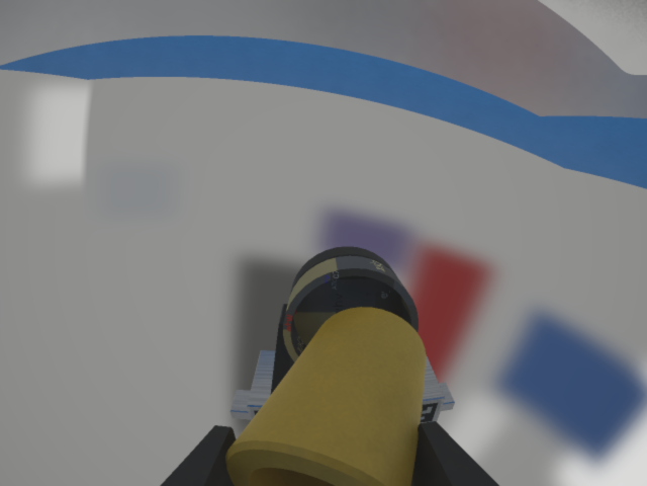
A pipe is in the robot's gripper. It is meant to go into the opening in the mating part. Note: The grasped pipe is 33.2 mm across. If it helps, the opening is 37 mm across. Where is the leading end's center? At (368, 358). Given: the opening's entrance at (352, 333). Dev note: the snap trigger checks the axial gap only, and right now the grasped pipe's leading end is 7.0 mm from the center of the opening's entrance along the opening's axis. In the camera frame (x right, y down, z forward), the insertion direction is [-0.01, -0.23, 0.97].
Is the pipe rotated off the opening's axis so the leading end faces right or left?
right
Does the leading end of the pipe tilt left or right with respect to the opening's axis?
right
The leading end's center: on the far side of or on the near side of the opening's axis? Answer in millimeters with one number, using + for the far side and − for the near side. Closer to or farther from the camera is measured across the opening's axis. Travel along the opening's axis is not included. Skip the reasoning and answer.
5.3
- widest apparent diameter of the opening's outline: 121 px
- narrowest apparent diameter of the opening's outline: 103 px
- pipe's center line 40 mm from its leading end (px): (322, 470)
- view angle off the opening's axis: 31 deg
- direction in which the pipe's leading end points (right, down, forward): [0.33, -0.23, 0.92]
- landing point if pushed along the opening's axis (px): (365, 345)
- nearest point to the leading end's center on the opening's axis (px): (354, 345)
